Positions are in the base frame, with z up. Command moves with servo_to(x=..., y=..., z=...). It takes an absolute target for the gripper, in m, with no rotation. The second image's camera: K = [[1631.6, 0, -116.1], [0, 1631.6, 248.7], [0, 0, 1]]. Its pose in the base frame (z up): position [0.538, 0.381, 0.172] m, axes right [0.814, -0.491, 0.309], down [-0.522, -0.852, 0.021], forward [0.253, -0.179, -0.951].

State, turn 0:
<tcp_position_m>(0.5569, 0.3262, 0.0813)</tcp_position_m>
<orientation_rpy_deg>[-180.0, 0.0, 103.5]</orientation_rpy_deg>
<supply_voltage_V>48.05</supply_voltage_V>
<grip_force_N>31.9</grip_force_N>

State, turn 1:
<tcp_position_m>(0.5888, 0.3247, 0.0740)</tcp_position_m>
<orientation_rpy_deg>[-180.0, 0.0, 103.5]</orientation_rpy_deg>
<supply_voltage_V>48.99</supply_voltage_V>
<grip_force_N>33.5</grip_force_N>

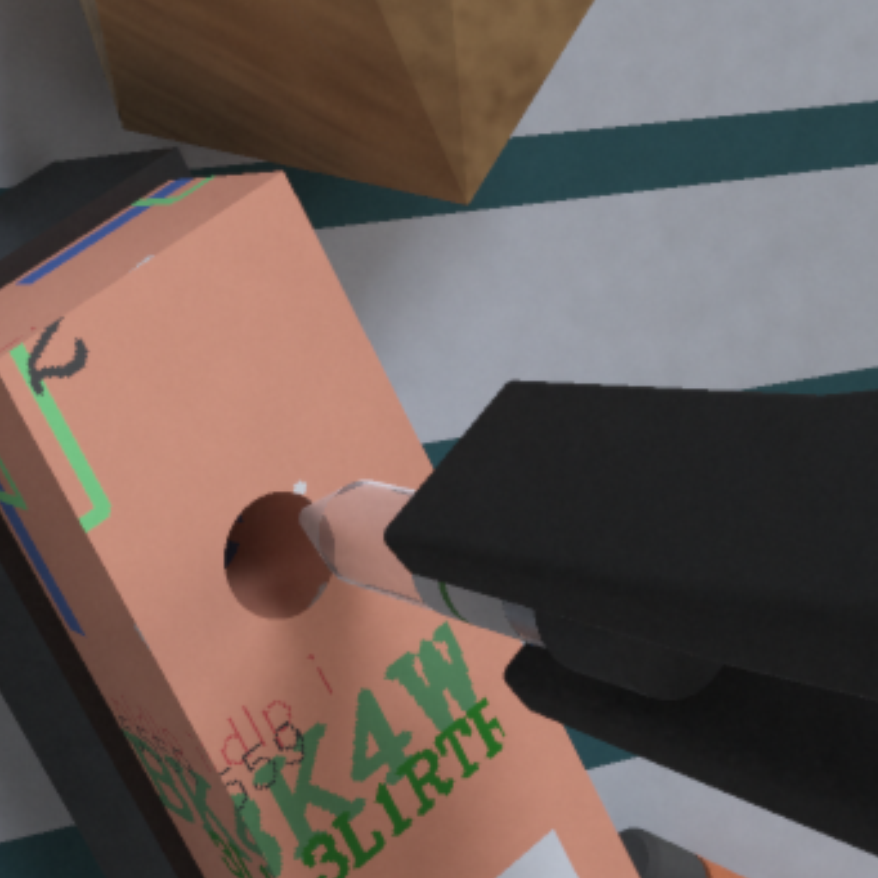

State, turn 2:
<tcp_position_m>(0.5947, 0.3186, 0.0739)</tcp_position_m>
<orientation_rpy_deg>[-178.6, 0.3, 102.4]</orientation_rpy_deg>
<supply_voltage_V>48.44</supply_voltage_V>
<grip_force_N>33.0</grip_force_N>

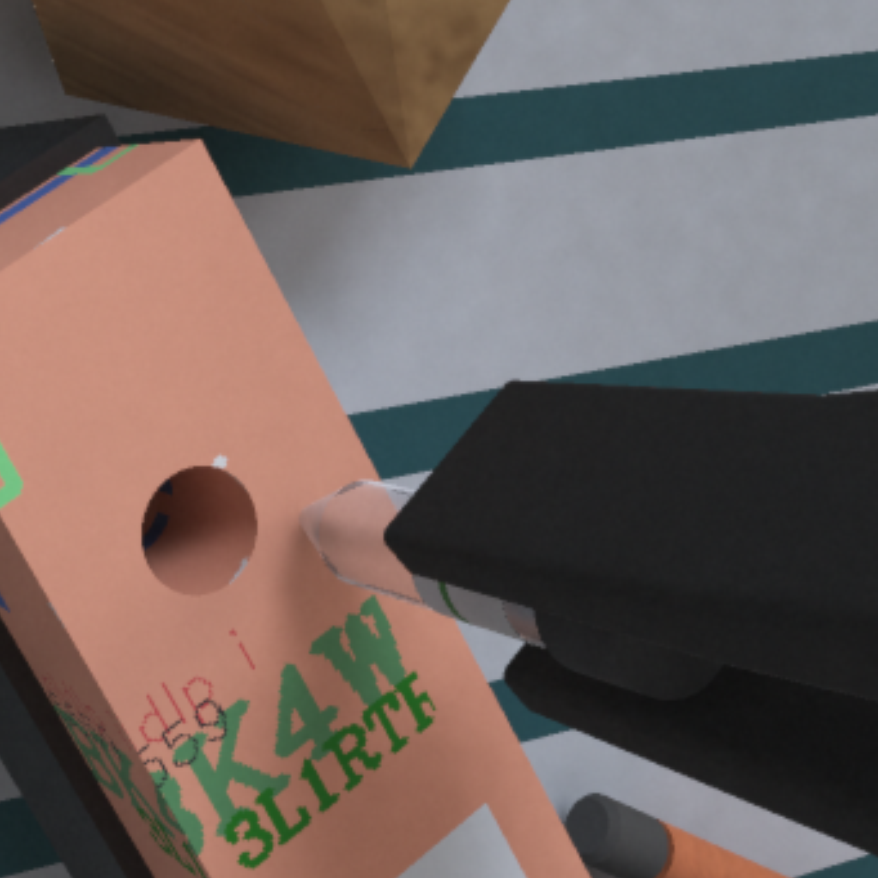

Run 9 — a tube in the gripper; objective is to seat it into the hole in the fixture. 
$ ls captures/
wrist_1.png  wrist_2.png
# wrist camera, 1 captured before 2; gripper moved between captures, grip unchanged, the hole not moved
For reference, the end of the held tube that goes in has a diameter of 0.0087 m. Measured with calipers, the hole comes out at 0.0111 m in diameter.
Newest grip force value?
33.0 N
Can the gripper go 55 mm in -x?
servo_to(x=0.5397, y=0.3186, z=0.0739)
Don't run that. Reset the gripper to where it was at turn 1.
servo_to(x=0.5888, y=0.3247, z=0.0740)
